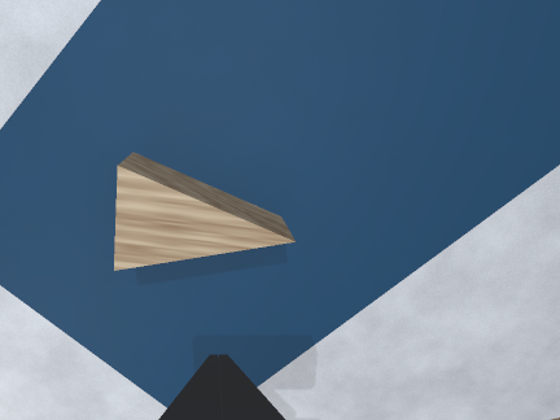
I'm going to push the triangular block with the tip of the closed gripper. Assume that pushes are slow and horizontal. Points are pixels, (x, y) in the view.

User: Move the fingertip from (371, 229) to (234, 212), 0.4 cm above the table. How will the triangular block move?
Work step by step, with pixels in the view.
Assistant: In the view, it goes mostly left.
The center of mass is at (179, 215). Projected to the push's height, it's at (181, 207).
The push's line passes through the center of mass.
Pushing left, through the center of mass, slides it with almost no turn.
Answer: It slides along with almost no turn.
